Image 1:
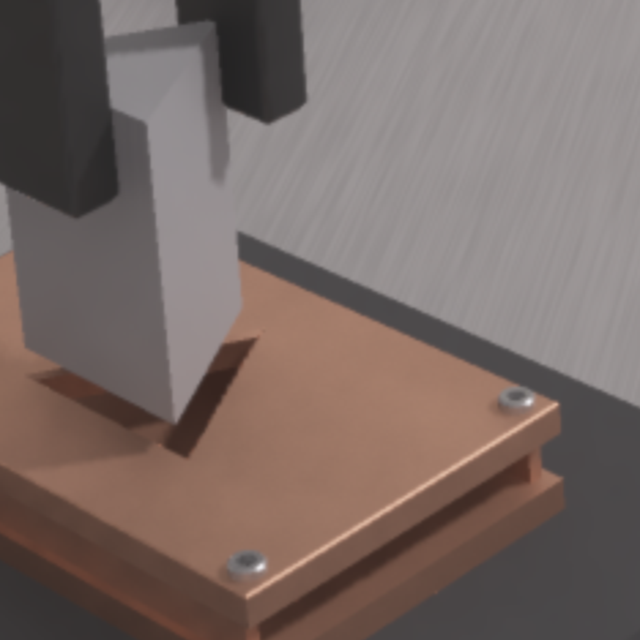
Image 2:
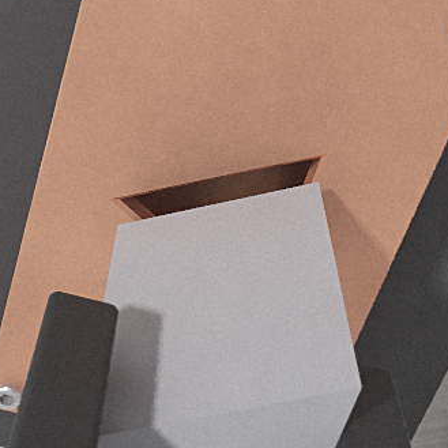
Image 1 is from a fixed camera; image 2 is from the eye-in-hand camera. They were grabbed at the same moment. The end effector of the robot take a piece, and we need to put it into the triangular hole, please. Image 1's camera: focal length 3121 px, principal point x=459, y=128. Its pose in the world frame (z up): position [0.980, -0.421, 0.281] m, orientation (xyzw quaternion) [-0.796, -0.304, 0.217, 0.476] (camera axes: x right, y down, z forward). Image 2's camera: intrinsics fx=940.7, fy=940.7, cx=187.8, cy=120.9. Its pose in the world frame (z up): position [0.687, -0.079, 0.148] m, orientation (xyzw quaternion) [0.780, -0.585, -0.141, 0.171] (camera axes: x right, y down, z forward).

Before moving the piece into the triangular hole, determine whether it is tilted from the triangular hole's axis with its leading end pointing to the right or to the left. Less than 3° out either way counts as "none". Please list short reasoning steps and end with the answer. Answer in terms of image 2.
Leading end at x=230, y=253
50 mm back along its center line: x=235, y=423
If it were straight, that would be at x=237, y=428
The difference has a component of 1.6 px to the left
At about 6.28 px/mm, that's 1.6 / 6.28 = 0.3 mm
Its rear end leans asin(0.3 / 50) = 0° that way
Final answer: none
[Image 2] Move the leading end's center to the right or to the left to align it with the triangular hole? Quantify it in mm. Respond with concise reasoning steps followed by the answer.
Leading end at x=230, y=253, triangular hole at x=232, y=230
Gap along the axis ≈ 5.2 mm
Pushed straight in, it lands at x=230, y=239
Its miss has a component of 2.6 px to the left
Scale that way ≈ 4.72 px/mm
Offset = 2.6 / 4.72 = 0.6 mm
Final answer: 0.6 mm right
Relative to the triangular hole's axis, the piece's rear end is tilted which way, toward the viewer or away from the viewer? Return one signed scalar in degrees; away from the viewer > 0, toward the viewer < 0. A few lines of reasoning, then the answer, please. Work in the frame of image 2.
Leading end at x=230, y=253
50 mm back along its center line: x=235, y=423
If it were straight, that would be at x=237, y=428
The difference has a component of 4.6 px toward the viewer
At about 4.78 px/mm, that's 4.6 / 4.78 = 1.0 mm
Its rear end leans asin(1.0 / 50) = 1° that way, so its leading end points away from the viewer
Final answer: -1
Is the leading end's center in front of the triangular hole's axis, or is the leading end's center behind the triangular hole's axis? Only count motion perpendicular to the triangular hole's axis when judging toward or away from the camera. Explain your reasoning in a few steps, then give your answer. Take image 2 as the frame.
Image 2: leading end at x=230, y=253, triangular hole at x=232, y=230
Image 1: leading end at x=147, y=358, triangular hole at x=158, y=386
Let g be the gap along the axis, d the offset away from image 2's camera, and s the offset to the right in image 2
s ≈ -0.6 mm
In image 2 it looks 4.6 mm out along the axis: 0.53 g + 0.85 d = 4.6
In image 1 it looks 5.3 mm out along the axis: 0.86 g + 0.28 d - 0.43 s = 5.3
Solving: g = 5.1 mm, d = 2.2 mm
Final answer: behind
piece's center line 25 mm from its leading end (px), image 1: x=135, y=241
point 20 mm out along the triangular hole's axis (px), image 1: x=147, y=293
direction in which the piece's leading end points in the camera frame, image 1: [0.04, 0.89, 0.46]
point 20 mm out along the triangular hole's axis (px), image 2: x=234, y=286
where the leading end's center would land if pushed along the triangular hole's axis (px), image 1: x=150, y=382
